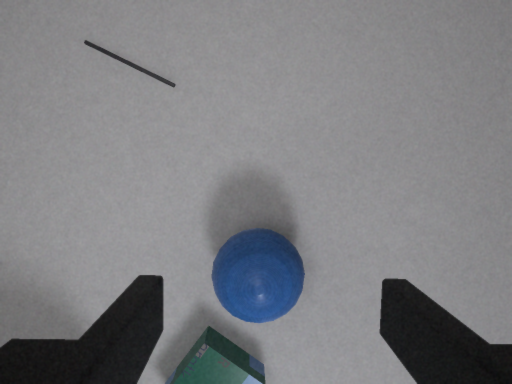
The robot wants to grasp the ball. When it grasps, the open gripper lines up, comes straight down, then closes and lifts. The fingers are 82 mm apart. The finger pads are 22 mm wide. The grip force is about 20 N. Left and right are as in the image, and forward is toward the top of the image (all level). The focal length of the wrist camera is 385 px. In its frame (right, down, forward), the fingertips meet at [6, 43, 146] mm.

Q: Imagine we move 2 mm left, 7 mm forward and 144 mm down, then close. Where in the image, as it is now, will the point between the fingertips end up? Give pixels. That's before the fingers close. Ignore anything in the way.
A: [257, 224]

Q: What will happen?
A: A finger catches its edge, and pushes it aside.

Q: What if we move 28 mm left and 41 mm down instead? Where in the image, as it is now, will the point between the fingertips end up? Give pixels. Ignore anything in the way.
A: [208, 273]

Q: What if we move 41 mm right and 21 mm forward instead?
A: [380, 250]
